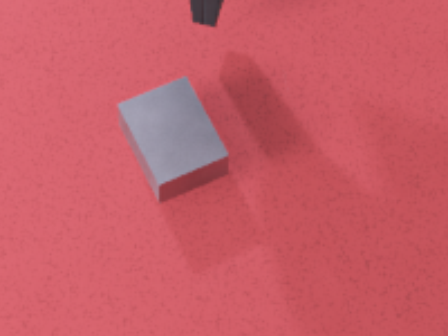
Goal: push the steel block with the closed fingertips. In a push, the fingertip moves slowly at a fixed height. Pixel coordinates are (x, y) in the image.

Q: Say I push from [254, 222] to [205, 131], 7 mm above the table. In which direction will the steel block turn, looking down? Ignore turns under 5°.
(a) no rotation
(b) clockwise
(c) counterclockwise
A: c

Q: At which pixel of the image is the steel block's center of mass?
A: [172, 139]
